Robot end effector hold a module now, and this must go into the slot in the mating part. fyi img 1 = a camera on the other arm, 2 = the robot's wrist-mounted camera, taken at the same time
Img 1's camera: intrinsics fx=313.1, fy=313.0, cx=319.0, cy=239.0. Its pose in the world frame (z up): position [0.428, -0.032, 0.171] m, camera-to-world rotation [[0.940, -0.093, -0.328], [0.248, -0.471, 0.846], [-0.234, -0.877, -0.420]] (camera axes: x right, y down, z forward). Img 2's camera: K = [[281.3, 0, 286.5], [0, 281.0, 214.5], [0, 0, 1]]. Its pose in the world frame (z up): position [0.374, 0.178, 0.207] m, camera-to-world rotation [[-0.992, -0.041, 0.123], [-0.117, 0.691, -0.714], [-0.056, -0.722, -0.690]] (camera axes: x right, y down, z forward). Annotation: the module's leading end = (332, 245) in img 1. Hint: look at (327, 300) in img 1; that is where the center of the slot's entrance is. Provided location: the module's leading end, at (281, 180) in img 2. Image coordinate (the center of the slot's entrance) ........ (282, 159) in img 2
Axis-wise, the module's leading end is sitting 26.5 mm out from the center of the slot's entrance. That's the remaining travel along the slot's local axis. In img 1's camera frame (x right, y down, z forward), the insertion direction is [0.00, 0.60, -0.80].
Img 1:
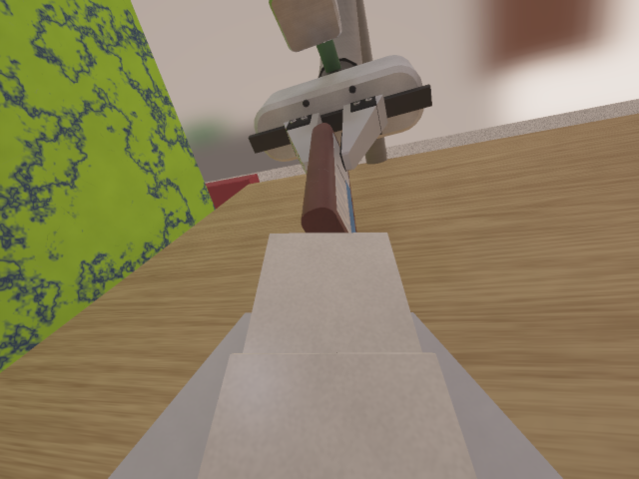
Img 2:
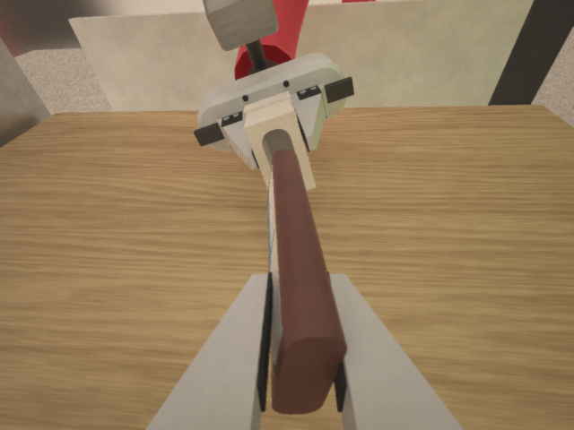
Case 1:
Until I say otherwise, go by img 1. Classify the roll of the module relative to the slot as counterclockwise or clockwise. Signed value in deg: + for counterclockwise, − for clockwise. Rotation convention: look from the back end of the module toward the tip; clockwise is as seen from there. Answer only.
-25
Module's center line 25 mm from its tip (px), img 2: (285, 205)
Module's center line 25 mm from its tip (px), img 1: (331, 210)
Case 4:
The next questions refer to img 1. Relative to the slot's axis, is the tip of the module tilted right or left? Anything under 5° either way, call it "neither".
neither
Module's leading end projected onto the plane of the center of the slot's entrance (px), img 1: (335, 300)
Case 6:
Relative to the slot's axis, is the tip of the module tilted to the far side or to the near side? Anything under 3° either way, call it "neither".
neither
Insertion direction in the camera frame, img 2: [-0.08, -0.54, 0.84]
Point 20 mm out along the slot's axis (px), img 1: (326, 257)
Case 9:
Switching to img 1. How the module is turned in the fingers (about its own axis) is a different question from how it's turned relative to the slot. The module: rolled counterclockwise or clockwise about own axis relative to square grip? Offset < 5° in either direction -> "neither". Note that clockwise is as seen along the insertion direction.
Clockwise
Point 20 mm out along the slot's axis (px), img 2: (285, 173)
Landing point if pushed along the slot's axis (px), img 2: (279, 160)
